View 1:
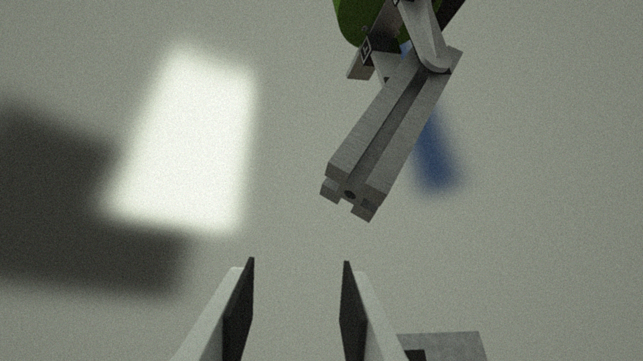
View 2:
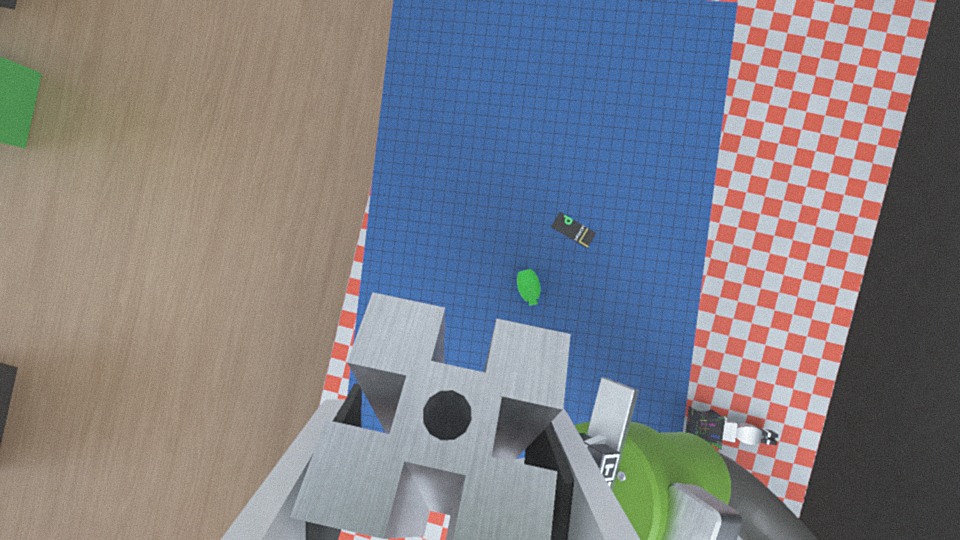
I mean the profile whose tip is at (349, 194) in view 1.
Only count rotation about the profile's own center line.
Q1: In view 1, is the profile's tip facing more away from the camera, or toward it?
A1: Toward
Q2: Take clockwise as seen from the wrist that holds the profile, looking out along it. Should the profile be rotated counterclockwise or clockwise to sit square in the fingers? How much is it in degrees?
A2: 10 degrees counterclockwise
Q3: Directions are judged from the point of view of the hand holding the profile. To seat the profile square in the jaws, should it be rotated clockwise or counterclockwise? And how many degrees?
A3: 10 degrees counterclockwise
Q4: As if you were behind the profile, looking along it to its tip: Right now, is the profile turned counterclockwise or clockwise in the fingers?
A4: Clockwise
